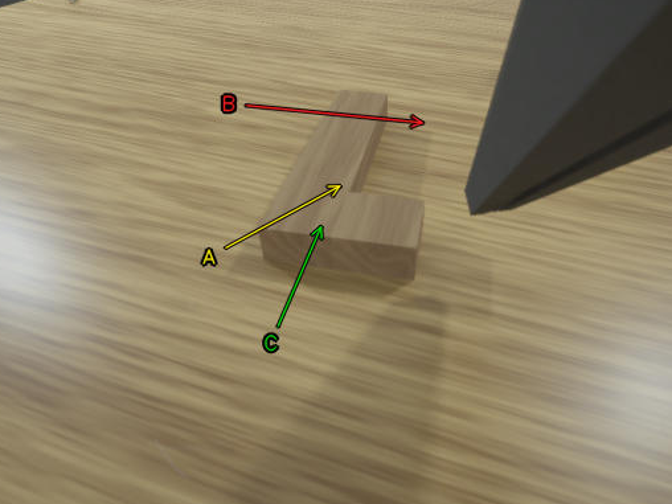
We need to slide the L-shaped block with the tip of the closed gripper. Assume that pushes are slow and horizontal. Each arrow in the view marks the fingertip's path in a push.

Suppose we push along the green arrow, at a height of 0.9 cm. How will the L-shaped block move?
It slides along with almost no turn.
